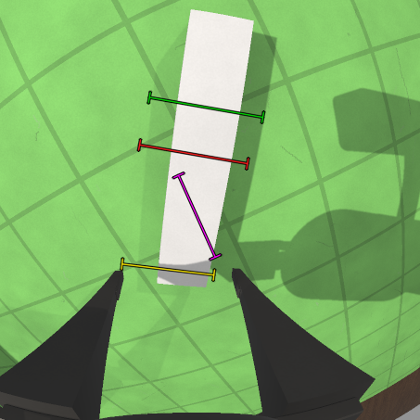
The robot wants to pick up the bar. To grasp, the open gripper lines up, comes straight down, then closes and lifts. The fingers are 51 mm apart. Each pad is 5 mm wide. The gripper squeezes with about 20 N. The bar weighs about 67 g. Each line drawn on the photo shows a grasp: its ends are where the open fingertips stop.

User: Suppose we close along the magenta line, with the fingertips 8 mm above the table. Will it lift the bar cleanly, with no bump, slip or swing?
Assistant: No
